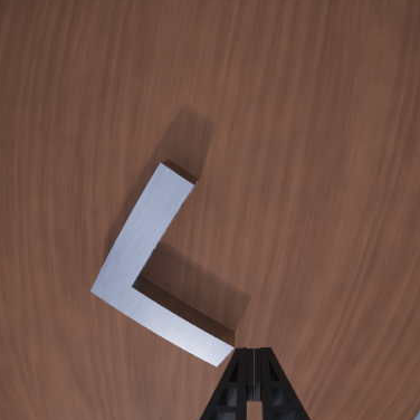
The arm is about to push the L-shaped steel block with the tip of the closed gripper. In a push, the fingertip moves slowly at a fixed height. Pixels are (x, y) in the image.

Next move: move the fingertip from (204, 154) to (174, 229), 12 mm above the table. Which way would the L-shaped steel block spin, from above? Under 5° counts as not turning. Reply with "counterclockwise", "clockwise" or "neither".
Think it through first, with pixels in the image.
In the image, it goes mostly down.
The center of mass is at (156, 278).
The push's line passes through the center of mass.
Pushing down, through the center of mass, slides it with almost no turn.
Answer: neither
